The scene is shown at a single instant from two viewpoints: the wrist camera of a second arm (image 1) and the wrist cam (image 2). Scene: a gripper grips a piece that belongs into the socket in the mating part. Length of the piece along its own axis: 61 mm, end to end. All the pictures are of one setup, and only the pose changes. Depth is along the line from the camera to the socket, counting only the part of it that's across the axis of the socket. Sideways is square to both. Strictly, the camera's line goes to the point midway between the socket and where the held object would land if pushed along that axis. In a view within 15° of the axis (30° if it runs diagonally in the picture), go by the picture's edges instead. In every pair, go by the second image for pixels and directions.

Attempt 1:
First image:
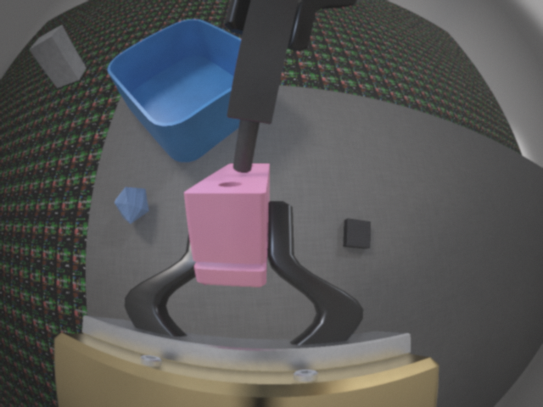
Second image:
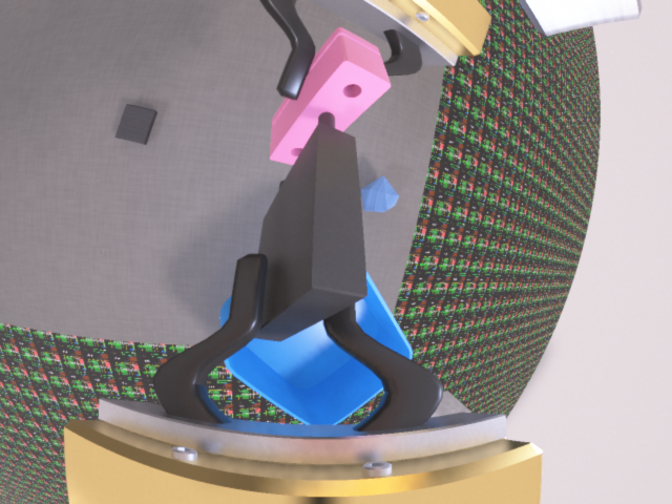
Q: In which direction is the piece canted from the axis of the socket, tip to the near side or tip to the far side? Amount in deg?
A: Far side, 13°
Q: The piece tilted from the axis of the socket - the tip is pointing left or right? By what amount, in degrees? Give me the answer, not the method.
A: Right, 4°
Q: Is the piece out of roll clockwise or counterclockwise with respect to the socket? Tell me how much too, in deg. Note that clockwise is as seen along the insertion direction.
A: Counterclockwise, 4°
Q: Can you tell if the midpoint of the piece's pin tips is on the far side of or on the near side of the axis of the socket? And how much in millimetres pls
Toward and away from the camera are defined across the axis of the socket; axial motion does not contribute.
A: Far side, 11 mm
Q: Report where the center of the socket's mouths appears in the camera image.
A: [321, 124]
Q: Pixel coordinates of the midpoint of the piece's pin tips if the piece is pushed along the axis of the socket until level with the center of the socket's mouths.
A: [303, 144]
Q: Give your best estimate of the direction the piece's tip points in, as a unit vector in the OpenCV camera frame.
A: [-0.02, -0.88, 0.47]

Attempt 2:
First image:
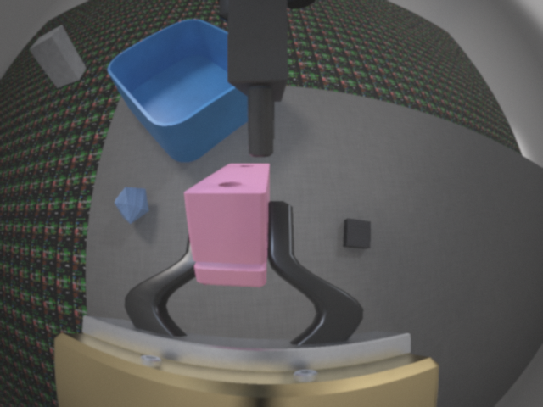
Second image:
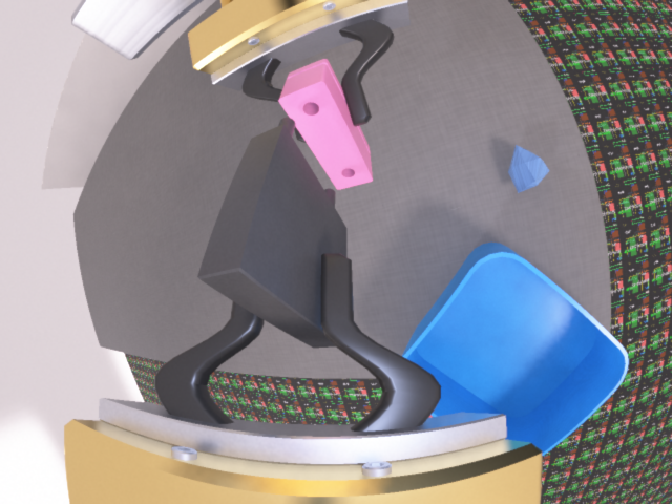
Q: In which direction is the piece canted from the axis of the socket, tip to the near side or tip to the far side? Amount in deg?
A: Far side, 5°
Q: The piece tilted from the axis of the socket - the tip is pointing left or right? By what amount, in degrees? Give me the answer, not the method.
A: Right, 2°
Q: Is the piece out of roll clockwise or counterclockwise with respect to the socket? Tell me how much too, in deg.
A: Clockwise, 1°
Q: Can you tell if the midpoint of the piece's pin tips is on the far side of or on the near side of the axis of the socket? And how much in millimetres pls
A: Far side, 2 mm
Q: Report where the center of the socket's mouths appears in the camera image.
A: [331, 143]
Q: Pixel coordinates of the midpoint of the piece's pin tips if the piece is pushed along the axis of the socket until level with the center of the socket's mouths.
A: [312, 146]
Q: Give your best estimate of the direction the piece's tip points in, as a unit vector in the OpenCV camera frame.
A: [0.03, -0.84, 0.54]

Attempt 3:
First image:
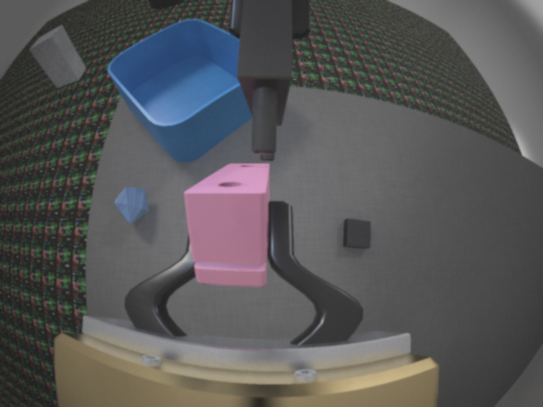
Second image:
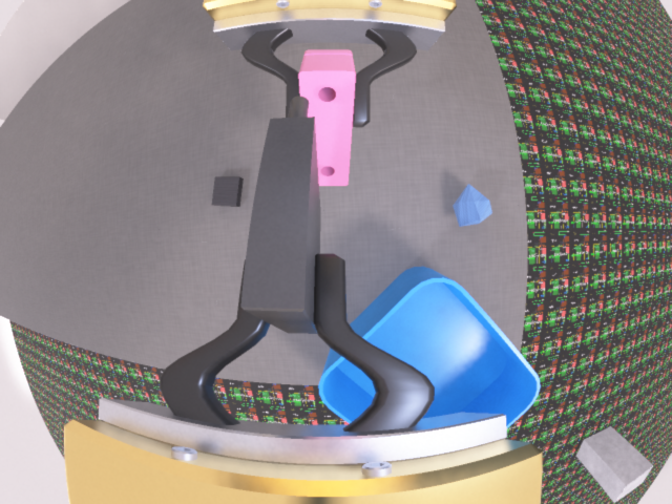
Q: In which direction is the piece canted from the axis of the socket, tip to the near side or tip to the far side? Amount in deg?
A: Near side, 8°
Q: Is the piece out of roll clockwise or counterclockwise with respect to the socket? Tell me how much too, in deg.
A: 0°
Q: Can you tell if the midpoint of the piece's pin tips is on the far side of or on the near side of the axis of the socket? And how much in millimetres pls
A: Near side, 1 mm
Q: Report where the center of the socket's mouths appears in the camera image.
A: [327, 136]
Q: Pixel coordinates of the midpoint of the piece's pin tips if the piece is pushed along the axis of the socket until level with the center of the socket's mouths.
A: [305, 133]
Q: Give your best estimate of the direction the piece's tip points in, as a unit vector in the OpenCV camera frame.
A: [0.00, -0.94, 0.34]

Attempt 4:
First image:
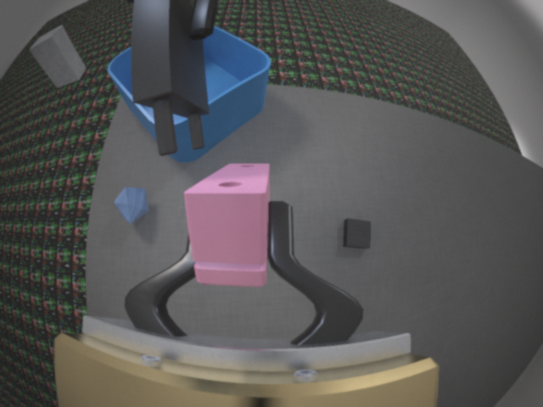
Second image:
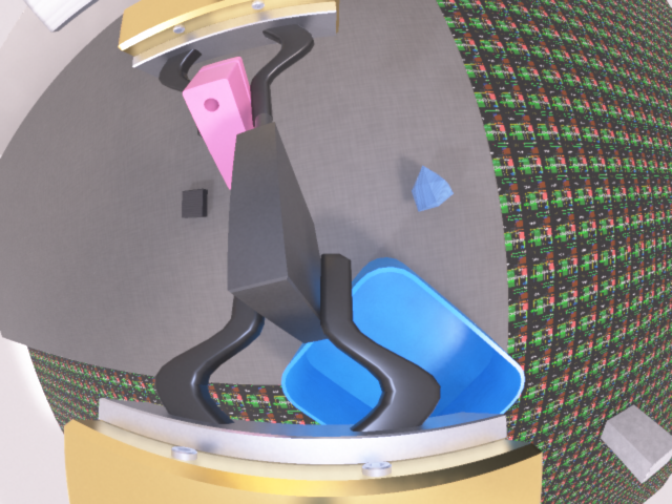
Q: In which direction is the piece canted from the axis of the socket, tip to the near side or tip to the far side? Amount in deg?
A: Far side, 3°
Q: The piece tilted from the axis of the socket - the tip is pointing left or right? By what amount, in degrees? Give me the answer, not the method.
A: Left, 6°
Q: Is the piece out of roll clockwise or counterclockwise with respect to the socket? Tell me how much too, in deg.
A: Counterclockwise, 5°
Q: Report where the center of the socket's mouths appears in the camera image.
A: [227, 142]
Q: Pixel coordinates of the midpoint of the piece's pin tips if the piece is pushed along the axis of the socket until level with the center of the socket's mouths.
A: [280, 145]
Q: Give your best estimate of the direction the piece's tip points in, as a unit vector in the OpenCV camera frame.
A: [-0.19, -0.86, 0.48]

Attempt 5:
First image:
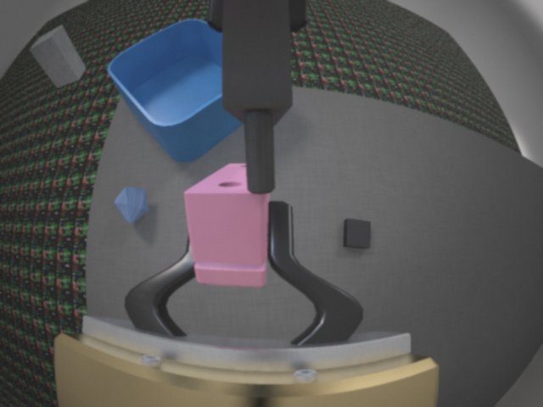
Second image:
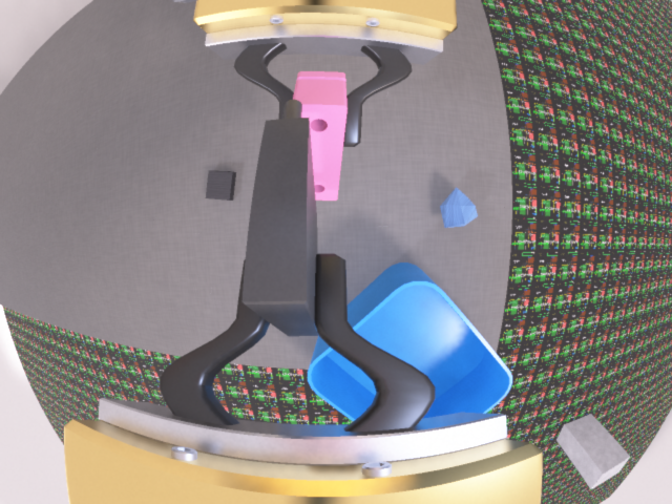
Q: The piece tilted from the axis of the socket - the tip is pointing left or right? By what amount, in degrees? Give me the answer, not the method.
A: Left, 2°
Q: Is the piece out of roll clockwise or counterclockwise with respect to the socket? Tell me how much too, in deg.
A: Counterclockwise, 2°
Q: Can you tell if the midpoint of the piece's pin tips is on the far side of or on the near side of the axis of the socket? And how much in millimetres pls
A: Near side, 8 mm
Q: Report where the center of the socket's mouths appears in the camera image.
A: [318, 161]
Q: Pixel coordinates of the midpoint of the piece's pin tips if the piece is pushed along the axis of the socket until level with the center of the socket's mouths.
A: [298, 144]
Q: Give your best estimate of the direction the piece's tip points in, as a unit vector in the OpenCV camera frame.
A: [-0.05, -0.92, 0.38]
